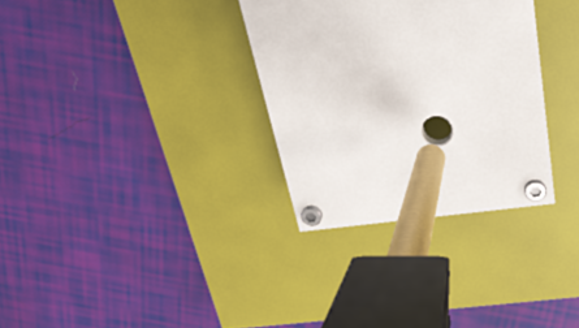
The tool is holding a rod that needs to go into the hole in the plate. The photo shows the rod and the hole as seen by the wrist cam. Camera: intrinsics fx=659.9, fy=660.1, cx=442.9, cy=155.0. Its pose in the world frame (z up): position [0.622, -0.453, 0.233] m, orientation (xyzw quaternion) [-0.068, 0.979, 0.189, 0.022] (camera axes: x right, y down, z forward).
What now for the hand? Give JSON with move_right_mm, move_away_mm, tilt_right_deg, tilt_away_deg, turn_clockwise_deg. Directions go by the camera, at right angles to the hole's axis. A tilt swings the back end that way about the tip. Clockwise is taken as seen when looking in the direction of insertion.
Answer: {"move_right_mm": -0.2, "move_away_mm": -0.3, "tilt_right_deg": 0, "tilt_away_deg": 0, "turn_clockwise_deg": 0}

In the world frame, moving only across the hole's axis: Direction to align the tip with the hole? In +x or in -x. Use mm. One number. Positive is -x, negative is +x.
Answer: 0

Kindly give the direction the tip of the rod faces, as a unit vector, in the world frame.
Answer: [0.00, 0.00, -1.00]

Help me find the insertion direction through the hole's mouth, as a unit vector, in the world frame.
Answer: [0.00, 0.00, -1.00]

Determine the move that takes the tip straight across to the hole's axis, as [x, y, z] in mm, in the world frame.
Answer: [0.1, -0.4, 0.0]

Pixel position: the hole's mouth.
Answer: (436, 130)

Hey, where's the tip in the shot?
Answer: (430, 158)

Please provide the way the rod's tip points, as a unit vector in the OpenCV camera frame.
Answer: [0.07, -0.37, 0.93]

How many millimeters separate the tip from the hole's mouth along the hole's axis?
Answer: 21 mm

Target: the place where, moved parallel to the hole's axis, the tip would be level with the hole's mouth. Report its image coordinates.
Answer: (437, 132)

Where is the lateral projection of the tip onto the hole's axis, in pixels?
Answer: (430, 156)
